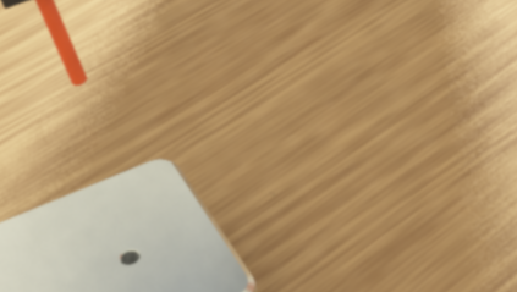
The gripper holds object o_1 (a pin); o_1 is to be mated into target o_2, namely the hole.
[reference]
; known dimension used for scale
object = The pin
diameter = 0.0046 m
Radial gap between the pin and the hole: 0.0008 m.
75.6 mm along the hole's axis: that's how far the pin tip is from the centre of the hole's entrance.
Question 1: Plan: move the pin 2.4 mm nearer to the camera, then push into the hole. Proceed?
Not yet. That move goes the wrong way. Swing the pin's top 7° to the right and 4° nearer to the camera, pivoting on its tip. Shift the pin 2.4 mm further from the camera. Then guide it straight in.
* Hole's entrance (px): (129, 257)
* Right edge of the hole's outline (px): (139, 254)
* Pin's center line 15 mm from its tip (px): (61, 39)
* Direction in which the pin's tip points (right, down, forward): [0.20, 0.76, 0.62]
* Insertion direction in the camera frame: [0.07, 0.76, 0.65]
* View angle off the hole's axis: 44°
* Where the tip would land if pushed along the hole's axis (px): (130, 262)
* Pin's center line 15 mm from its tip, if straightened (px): (68, 39)
